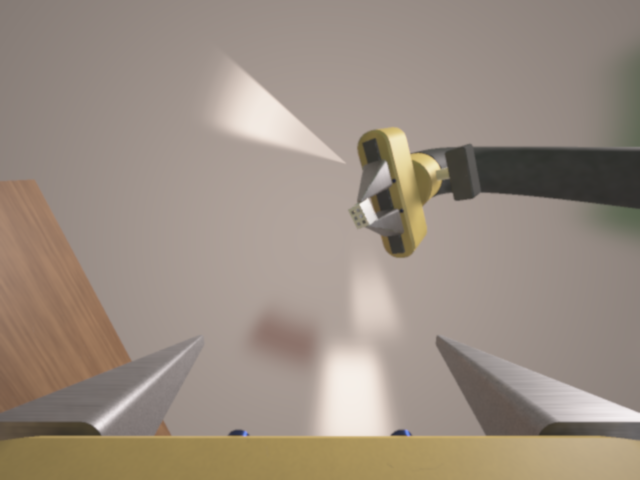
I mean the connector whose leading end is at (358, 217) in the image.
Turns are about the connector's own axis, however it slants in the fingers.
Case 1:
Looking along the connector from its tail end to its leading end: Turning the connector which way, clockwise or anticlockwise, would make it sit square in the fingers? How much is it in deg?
anticlockwise, 11°
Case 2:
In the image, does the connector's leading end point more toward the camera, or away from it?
toward
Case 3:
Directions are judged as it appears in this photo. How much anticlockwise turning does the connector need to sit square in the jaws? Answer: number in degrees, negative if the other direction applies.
-11
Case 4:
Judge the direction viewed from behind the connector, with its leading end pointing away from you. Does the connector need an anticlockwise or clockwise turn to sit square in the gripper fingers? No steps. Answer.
anticlockwise
